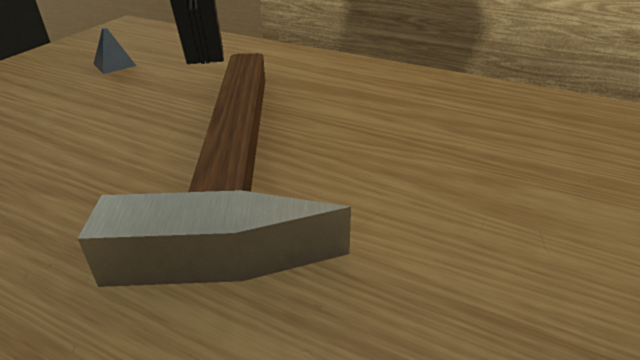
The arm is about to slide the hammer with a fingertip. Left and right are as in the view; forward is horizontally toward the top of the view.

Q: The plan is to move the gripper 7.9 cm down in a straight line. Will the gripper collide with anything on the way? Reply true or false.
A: true
